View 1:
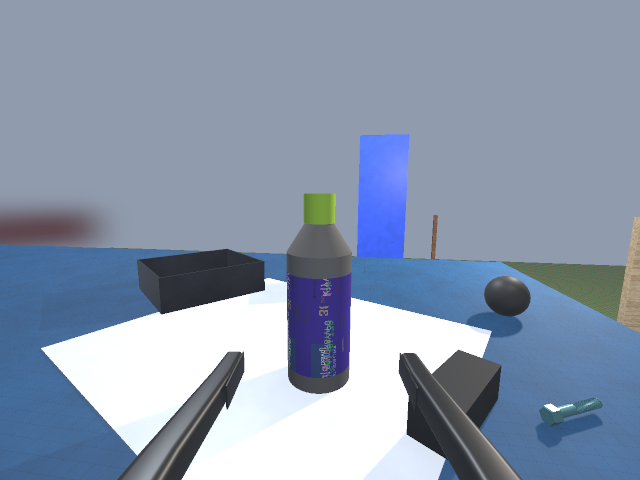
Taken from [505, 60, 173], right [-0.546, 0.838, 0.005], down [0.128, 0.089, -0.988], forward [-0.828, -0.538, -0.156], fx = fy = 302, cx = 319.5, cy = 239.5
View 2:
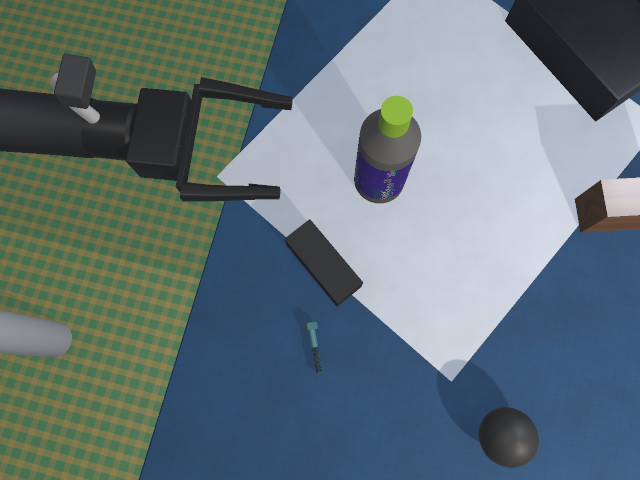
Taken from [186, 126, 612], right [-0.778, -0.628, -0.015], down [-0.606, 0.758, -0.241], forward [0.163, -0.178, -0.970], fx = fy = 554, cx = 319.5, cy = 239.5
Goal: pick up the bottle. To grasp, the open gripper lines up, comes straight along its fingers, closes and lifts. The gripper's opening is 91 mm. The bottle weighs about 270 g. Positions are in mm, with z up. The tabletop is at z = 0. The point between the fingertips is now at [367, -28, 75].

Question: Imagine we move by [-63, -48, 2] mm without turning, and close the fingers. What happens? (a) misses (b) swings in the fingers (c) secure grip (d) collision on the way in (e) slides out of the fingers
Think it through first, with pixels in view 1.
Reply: Open fingertips: [260, 307] and [368, 307]
Their height above the table: 77 mm
Way in: clear.
The fingers overlap it by 4 mm from their tips.
They meet a corner or a slope.
That's too steep for friction to hold.
Answer: e
